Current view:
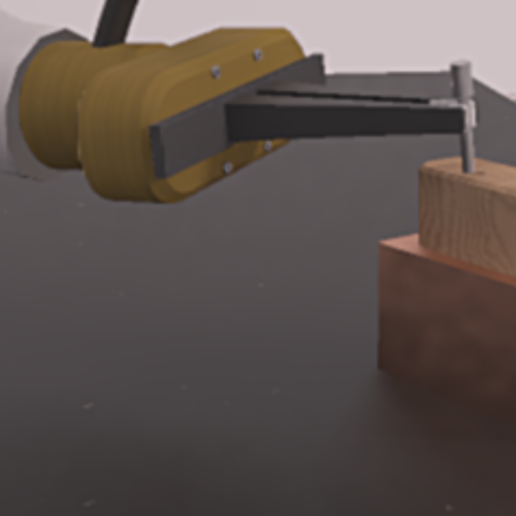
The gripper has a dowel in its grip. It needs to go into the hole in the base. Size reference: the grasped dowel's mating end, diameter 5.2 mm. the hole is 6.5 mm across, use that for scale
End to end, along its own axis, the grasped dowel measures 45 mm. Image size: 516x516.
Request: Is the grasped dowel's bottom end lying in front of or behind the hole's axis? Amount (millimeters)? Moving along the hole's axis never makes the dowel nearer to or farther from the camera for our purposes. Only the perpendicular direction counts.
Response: Unclear from this view: somewhere between 13 mm in front and 4 mm behind. A closer look or another angle would help.
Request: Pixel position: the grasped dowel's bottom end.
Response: (468, 171)
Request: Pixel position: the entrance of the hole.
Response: (476, 172)
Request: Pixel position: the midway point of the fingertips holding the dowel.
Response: (470, 116)
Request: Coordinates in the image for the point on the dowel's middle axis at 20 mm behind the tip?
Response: (465, 123)
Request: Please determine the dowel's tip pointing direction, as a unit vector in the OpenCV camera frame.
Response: [0.07, 0.97, 0.22]
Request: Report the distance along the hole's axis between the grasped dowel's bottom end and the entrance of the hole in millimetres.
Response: 2 mm
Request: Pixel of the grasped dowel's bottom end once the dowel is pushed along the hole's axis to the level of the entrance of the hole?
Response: (468, 176)
